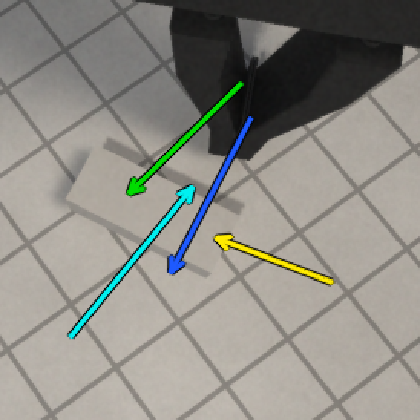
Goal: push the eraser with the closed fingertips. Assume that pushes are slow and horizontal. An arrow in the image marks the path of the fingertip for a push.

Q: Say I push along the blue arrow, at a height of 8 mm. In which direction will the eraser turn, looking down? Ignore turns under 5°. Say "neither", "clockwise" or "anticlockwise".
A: clockwise
